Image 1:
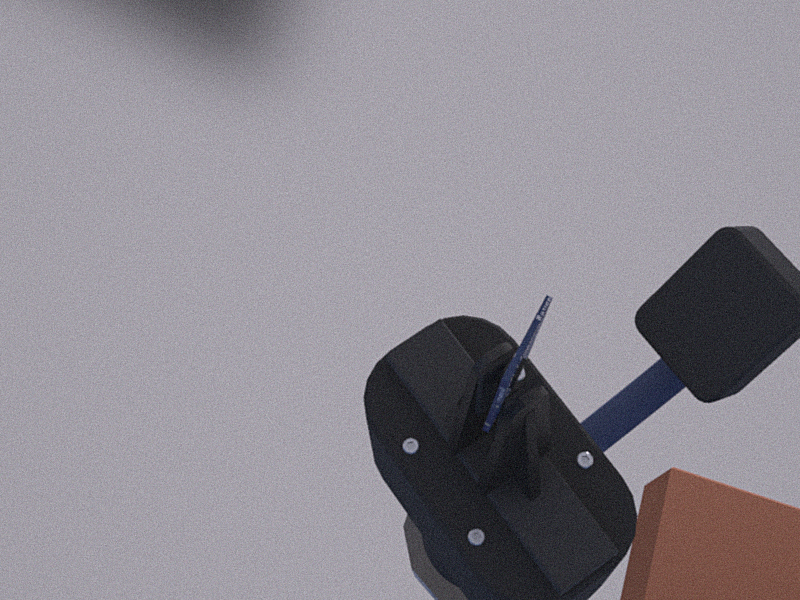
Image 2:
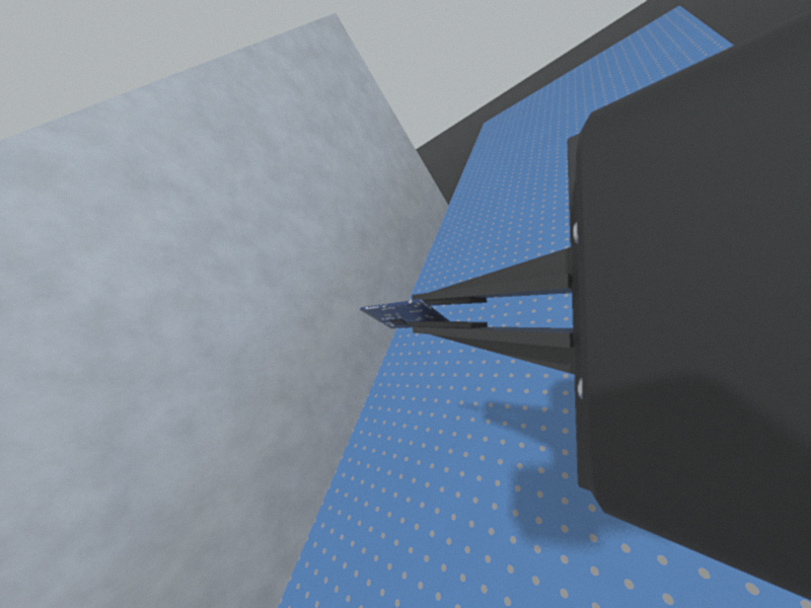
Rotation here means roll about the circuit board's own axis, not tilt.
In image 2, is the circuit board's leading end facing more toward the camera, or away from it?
Away
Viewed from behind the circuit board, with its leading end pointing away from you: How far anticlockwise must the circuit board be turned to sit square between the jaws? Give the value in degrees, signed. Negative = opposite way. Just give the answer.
+27
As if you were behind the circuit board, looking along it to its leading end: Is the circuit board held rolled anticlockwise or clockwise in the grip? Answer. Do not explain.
Clockwise
